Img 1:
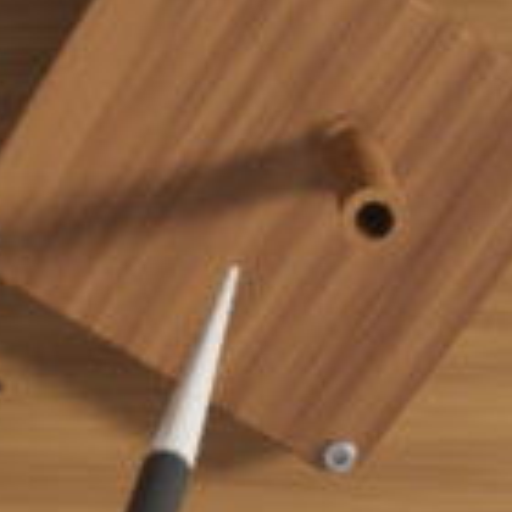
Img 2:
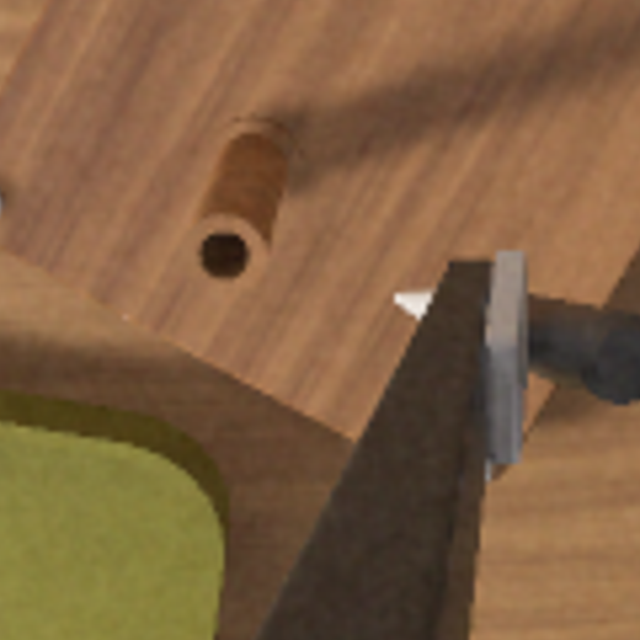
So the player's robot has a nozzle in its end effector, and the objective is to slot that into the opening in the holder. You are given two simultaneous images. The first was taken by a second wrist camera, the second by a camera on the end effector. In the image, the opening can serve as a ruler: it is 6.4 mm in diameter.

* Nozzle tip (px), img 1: (233, 269)
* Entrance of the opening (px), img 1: (374, 220)
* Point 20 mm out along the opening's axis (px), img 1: (385, 257)
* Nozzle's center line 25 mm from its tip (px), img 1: (200, 369)
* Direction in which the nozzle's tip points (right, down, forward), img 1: [0.25, -0.66, 0.71]
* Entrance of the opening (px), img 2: (224, 255)
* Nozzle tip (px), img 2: (398, 297)
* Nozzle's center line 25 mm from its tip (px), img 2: (433, 306)
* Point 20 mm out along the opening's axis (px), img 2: (209, 303)
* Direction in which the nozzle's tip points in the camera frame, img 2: [-0.25, 0.08, 0.97]
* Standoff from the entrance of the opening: 24.3 mm
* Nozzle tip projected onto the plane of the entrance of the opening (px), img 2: (399, 239)
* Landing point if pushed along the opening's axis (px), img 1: (234, 224)

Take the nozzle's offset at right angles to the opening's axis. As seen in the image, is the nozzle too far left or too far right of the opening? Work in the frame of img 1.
Too far left

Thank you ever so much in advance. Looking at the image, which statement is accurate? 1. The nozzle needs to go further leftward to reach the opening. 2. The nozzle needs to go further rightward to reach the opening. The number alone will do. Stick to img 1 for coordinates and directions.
2

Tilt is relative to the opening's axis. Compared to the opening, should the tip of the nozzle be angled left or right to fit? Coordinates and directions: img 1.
Left.

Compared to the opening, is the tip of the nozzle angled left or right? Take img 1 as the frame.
Right.

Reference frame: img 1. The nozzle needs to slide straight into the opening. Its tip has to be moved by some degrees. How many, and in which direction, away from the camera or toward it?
13 degrees, away from the camera.

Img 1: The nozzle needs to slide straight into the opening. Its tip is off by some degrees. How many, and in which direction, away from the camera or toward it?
13 degrees, toward the camera.
